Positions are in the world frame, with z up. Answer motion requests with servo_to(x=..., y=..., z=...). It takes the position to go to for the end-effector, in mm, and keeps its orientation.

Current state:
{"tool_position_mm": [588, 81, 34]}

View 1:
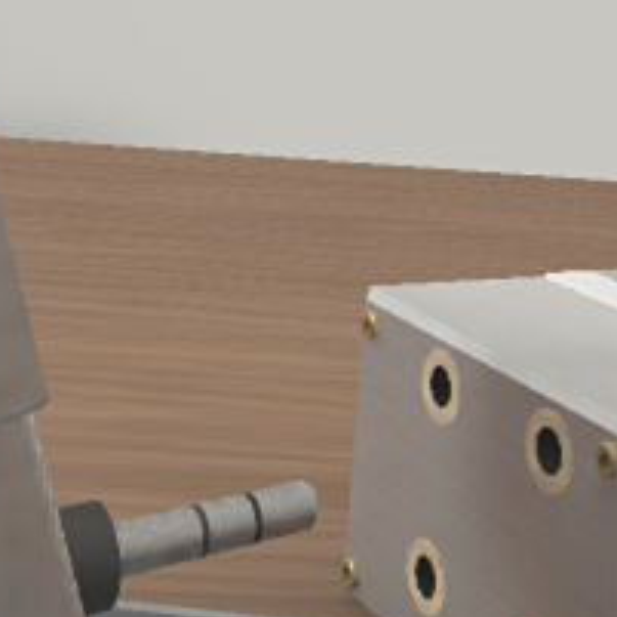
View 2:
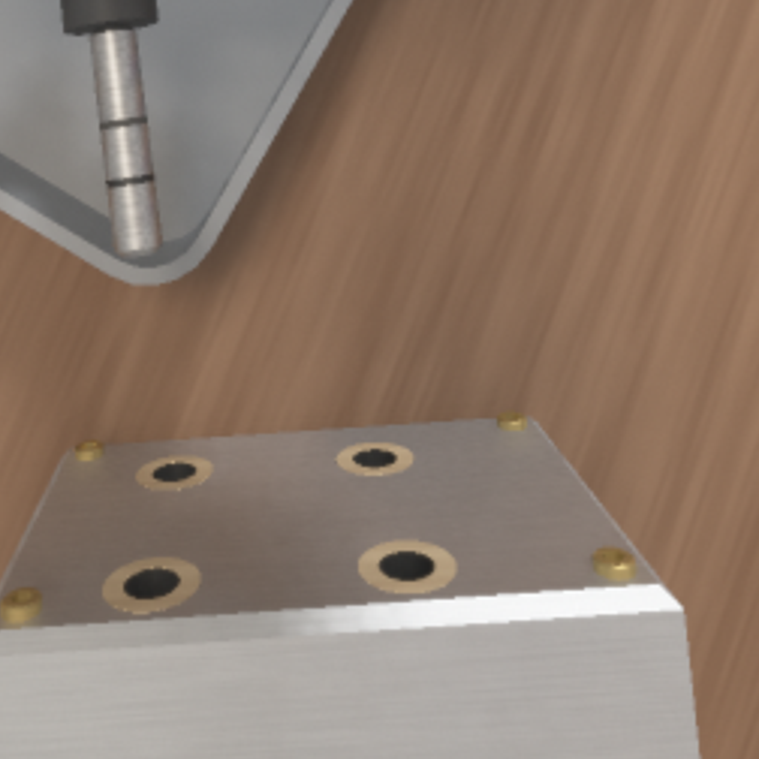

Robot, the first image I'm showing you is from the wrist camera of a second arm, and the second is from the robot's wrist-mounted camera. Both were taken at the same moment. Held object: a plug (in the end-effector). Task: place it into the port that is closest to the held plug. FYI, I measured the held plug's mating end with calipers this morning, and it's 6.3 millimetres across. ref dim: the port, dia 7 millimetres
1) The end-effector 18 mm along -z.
servo_to(x=588, y=81, z=16)
